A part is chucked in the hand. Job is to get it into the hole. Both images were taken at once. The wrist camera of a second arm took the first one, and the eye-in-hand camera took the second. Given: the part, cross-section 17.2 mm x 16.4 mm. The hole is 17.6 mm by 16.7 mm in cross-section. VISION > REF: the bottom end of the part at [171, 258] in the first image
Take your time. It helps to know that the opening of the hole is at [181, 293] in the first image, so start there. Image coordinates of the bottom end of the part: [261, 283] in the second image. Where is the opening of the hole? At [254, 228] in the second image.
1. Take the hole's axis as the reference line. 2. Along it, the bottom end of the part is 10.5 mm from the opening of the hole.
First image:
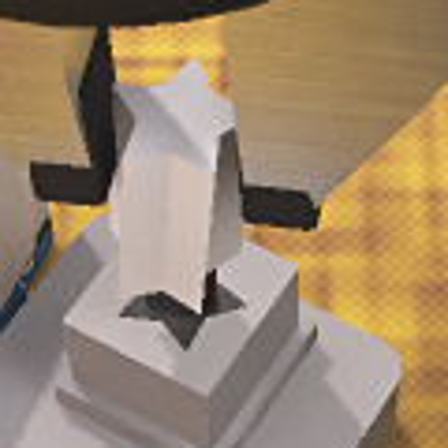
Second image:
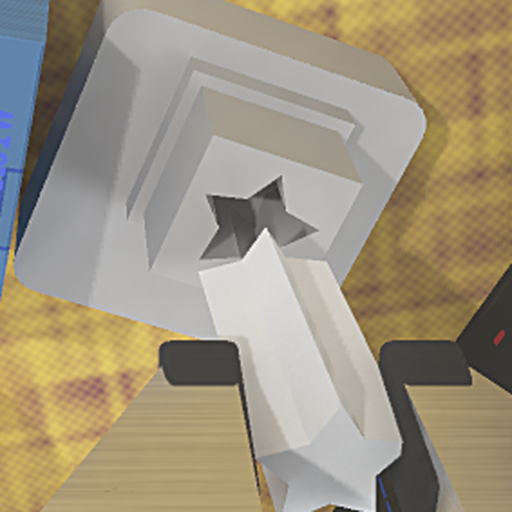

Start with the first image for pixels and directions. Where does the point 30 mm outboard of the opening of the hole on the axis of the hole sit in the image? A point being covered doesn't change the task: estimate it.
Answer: [171, 155]
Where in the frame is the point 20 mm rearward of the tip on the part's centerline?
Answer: [177, 170]
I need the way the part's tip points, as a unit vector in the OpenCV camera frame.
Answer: [-0.10, 0.44, 0.89]
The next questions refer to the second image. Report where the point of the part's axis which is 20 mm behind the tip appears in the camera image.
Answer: [304, 395]
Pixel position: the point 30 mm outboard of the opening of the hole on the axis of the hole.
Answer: [295, 376]
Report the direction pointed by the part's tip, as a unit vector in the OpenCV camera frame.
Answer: [-0.13, -0.41, 0.90]
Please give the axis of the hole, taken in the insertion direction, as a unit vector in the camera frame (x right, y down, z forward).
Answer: [-0.04, -0.38, 0.92]
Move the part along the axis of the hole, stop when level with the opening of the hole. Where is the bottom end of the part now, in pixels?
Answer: [249, 238]
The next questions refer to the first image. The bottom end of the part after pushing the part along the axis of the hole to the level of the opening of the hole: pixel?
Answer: [174, 302]
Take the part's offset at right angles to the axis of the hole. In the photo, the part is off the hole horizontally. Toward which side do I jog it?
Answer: The right side
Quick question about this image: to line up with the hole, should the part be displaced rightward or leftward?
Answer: It should be displaced rightward.
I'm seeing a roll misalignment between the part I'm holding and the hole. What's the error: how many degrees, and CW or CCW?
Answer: 21.0° CCW
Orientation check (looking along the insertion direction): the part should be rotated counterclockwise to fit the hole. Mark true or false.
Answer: False
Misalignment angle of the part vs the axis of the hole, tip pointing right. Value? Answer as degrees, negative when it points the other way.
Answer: -4.4
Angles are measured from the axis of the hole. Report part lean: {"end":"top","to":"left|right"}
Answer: {"end":"top","to":"right"}
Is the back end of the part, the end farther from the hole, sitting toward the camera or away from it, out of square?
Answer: Toward the camera
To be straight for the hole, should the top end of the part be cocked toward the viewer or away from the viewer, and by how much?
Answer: Away from the viewer, 3.4°
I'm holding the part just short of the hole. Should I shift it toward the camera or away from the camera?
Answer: I should shift it away from the camera.
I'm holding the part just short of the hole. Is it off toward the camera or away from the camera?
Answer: It's off toward the camera.
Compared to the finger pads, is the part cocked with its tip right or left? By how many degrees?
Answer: 7.3° left
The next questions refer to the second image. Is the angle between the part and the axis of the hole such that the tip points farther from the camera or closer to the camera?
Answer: closer
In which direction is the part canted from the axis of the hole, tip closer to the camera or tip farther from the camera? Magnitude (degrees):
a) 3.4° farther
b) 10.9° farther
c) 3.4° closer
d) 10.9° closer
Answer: c
